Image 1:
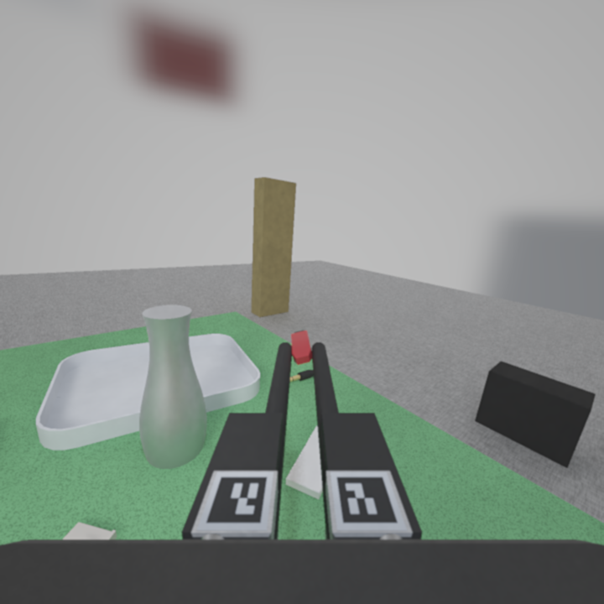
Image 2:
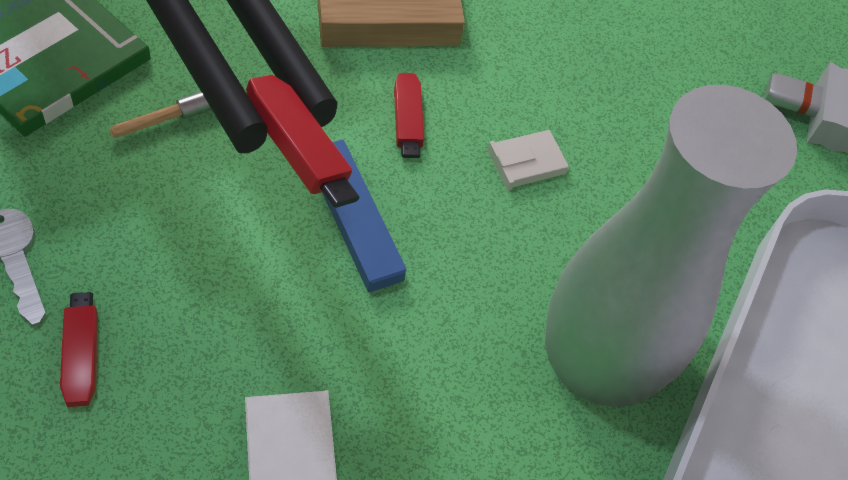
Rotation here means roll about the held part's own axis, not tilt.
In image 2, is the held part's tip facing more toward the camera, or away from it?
toward
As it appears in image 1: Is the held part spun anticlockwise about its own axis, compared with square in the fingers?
yes
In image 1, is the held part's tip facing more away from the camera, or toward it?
away
